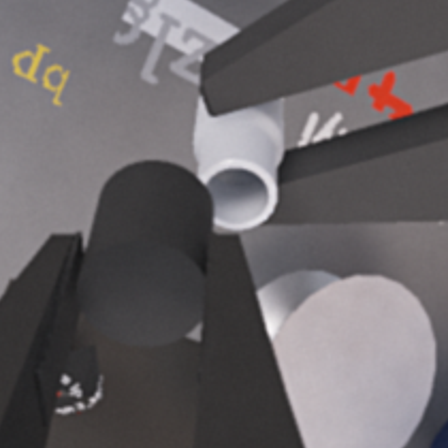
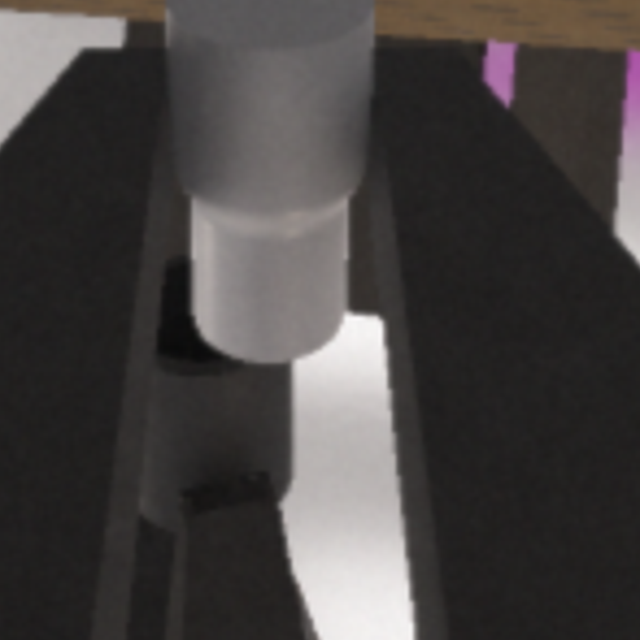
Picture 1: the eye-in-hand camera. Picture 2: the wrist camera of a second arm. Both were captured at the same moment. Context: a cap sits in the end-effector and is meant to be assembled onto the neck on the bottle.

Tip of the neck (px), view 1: [236, 196]
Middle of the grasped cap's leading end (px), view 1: [156, 209]
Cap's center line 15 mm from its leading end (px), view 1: [148, 262]
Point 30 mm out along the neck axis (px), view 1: [230, 301]
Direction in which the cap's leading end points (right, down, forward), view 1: [-0.01, -0.53, 0.85]
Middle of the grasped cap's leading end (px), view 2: [203, 309]
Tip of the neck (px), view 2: [269, 311]
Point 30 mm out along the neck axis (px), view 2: [269, 529]
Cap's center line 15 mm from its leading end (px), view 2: [207, 414]
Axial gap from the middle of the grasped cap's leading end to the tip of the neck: 9.8 mm
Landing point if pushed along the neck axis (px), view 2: [201, 235]
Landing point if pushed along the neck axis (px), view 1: [161, 179]

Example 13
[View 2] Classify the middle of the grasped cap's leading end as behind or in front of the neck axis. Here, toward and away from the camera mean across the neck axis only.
Behind

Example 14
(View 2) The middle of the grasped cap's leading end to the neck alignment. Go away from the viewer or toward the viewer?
Toward

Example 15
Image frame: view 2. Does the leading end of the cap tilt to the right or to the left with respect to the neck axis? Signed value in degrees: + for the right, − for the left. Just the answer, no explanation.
-0.2

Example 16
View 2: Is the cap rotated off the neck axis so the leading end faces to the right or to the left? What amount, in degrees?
0.2 degrees left
